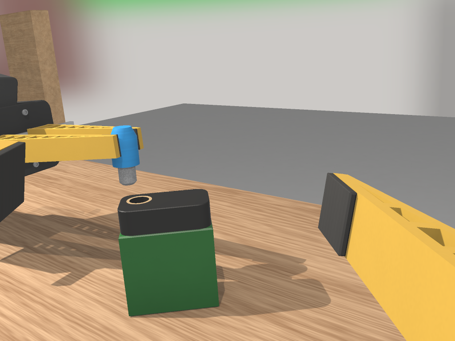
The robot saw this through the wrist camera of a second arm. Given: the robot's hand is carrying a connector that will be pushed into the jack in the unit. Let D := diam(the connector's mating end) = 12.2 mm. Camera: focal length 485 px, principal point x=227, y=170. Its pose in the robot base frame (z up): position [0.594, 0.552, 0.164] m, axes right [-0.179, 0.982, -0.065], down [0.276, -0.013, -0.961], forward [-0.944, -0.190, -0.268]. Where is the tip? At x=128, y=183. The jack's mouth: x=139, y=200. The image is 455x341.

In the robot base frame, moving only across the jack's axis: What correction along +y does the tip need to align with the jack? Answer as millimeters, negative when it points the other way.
+18

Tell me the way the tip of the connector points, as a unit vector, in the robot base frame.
[0.02, -0.01, -1.00]

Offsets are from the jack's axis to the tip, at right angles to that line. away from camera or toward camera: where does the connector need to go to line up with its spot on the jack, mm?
toward camera, 32 mm

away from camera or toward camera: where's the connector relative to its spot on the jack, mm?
away from camera, 32 mm

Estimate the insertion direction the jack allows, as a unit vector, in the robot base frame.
[0.00, 0.00, -1.00]

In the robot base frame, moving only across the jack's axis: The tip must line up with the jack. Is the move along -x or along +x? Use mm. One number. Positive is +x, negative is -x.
+27

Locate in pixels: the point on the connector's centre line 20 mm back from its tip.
x=125, y=156

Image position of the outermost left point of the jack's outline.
x=129, y=201

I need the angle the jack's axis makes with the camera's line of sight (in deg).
72

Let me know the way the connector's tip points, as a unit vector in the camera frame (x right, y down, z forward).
[0.06, 0.97, 0.25]

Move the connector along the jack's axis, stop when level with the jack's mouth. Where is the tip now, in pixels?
x=128, y=187

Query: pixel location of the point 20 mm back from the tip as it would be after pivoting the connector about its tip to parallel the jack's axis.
x=125, y=156

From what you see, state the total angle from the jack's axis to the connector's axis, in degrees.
1
